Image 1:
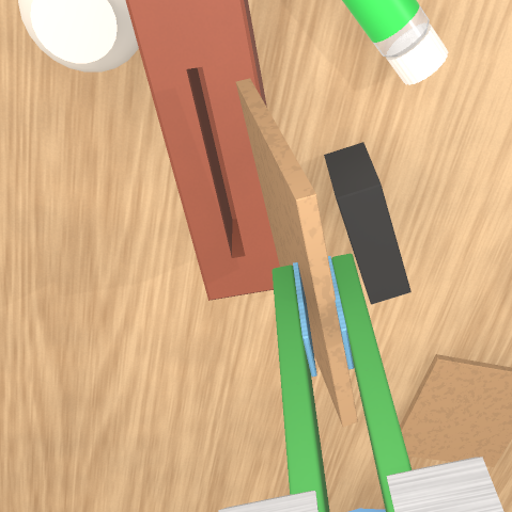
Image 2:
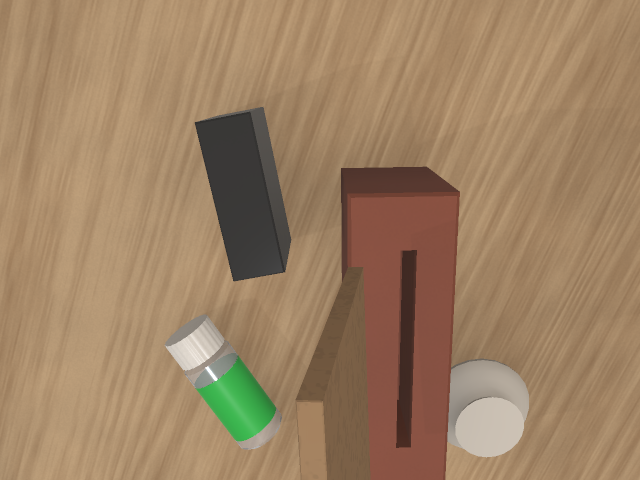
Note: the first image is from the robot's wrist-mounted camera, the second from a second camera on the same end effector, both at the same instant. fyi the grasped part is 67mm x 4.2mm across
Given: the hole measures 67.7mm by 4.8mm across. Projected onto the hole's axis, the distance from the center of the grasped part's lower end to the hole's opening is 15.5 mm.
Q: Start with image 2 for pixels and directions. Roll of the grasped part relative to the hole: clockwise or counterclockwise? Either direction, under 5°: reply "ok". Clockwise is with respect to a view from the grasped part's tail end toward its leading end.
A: ok
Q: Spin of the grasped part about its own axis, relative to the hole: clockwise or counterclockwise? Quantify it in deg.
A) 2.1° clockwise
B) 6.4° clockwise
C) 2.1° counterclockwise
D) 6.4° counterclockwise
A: C
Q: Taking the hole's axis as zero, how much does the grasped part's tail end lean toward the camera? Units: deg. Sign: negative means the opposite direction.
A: +4.1
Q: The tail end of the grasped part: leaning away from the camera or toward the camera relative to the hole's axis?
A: toward
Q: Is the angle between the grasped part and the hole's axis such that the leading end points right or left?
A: right
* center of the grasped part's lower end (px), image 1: (267, 184)
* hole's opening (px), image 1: (218, 170)
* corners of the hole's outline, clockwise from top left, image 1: (186, 69), (202, 66), (245, 256), (231, 258)
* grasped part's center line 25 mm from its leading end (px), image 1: (285, 224)
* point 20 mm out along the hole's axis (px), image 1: (216, 198)
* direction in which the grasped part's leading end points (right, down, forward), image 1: [-0.28, -0.54, 0.79]
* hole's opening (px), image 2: (405, 354)
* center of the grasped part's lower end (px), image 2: (359, 379)
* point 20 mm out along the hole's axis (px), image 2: (416, 387)
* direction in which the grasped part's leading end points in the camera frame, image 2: [0.16, -0.23, 0.96]
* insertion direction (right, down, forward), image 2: [0.00, -0.27, 0.96]
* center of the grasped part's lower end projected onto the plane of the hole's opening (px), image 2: (356, 354)
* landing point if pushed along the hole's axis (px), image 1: (265, 163)
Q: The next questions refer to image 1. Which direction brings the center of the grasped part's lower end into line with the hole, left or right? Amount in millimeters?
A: left, 15.2 mm
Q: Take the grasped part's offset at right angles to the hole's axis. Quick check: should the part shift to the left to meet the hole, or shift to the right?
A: It should shift to the left.
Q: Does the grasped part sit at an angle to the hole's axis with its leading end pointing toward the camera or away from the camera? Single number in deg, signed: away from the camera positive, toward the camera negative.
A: -0.6
